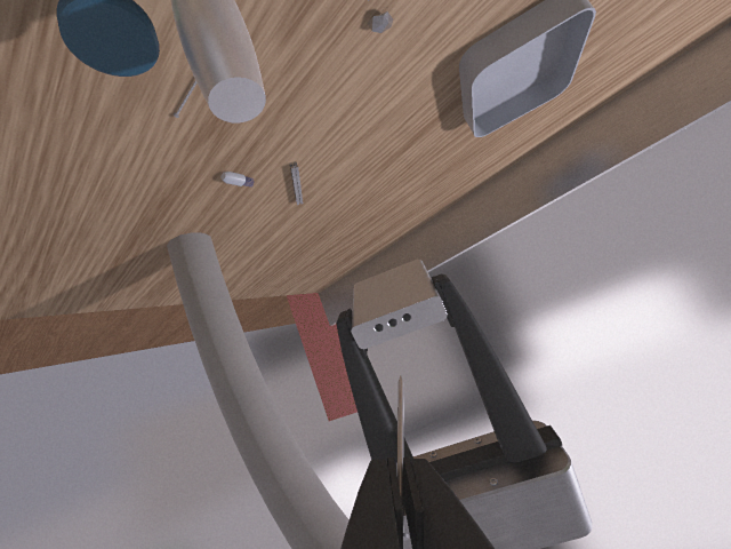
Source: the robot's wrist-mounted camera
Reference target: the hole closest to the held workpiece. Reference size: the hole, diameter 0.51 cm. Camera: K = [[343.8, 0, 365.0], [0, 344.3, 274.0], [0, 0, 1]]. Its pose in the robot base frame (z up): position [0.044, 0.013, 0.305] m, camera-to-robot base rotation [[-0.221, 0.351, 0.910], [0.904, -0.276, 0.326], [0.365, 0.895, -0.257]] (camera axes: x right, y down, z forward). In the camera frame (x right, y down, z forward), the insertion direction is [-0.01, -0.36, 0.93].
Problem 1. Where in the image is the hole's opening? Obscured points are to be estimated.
(392, 322)
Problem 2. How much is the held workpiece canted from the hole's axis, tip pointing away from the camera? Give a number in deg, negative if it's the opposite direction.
-19.1
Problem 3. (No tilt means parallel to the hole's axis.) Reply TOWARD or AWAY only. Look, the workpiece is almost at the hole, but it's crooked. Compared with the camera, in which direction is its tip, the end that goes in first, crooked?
TOWARD
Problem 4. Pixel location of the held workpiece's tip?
(400, 375)
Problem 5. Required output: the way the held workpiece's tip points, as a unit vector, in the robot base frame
[0.43, 0.50, -0.75]
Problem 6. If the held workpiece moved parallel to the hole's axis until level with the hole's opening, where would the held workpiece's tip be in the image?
(392, 327)
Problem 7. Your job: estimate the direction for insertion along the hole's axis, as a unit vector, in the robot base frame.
[0.72, 0.40, -0.57]
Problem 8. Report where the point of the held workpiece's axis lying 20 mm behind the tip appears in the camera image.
(400, 418)
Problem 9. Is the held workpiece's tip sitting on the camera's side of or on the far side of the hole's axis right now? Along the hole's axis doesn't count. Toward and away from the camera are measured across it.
Far side
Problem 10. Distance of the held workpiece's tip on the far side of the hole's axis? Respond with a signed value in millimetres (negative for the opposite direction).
2.9
